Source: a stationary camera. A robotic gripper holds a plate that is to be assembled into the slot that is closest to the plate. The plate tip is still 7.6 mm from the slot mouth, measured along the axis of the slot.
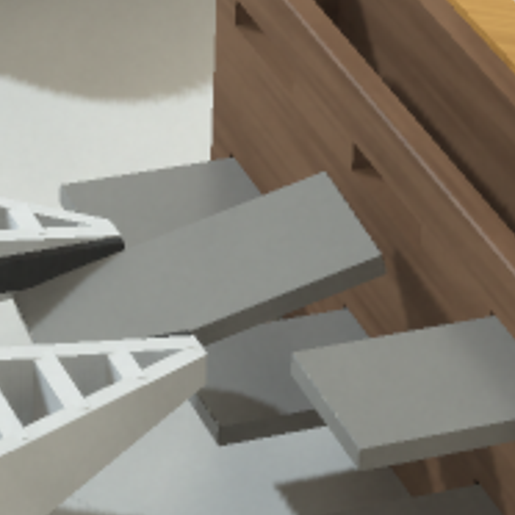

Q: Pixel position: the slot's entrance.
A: (385, 197)

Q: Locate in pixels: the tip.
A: (356, 221)

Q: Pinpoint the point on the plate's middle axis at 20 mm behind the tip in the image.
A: (228, 271)

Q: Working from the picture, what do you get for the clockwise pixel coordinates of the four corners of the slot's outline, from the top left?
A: (353, 142), (421, 225), (419, 254), (351, 170)

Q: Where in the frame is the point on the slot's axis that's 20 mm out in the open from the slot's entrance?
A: (259, 218)

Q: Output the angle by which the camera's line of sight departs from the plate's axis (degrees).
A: 81°

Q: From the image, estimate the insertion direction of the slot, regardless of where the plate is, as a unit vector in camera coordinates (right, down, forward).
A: [0.93, -0.16, 0.33]

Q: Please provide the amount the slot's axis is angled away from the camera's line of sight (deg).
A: 68°

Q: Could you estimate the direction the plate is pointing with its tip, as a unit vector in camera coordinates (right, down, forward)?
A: [0.92, -0.37, 0.13]

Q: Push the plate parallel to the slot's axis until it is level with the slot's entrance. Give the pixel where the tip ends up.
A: (404, 213)

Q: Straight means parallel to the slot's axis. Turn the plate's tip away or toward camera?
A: away

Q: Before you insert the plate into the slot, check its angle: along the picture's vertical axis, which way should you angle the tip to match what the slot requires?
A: Down

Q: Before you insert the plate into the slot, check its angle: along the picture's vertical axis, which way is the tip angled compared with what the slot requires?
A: Up

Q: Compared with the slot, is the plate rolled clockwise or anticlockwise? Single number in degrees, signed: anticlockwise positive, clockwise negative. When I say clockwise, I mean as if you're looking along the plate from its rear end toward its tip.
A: 0

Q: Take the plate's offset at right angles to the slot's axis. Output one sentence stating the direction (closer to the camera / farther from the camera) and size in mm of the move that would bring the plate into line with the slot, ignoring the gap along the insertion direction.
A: Move it 6 mm farther from the camera.

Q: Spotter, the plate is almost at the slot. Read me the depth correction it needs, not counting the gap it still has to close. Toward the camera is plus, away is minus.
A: -6 mm
